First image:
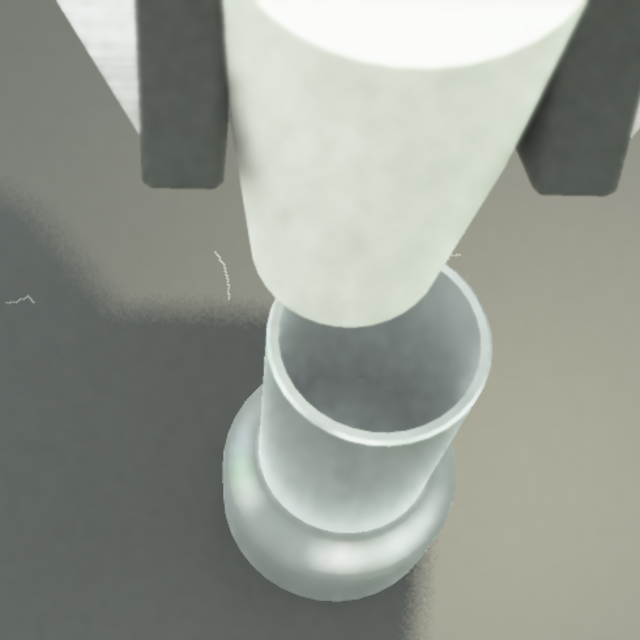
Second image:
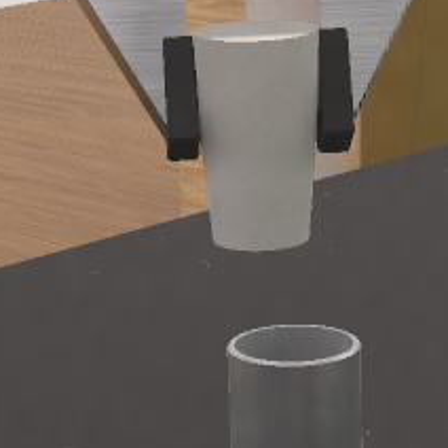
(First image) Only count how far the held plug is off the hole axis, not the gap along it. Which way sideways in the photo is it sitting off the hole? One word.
left
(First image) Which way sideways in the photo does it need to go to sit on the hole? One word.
right
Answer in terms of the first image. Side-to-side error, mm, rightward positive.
-5.7 mm
